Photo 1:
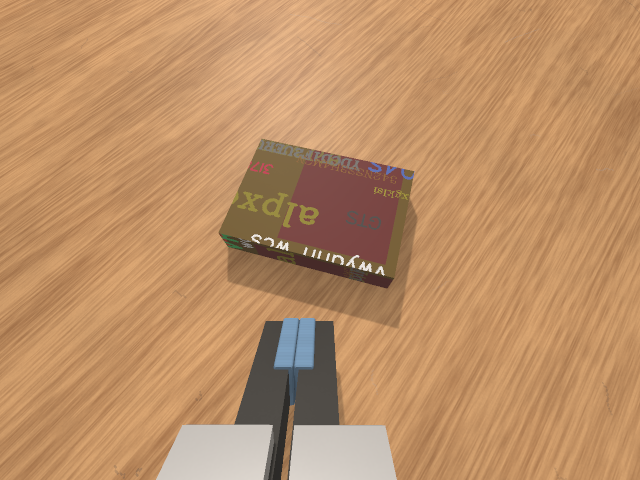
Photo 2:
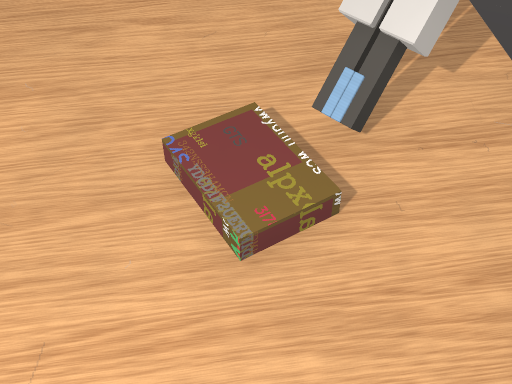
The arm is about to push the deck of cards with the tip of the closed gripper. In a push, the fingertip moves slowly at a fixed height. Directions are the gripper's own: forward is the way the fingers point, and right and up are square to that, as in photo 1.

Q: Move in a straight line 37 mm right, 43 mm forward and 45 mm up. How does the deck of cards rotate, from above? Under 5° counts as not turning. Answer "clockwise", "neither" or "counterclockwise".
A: counterclockwise

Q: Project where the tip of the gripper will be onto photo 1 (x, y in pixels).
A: (375, 207)

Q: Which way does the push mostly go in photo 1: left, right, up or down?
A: up

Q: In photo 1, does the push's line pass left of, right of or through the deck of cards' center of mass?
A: Right of it
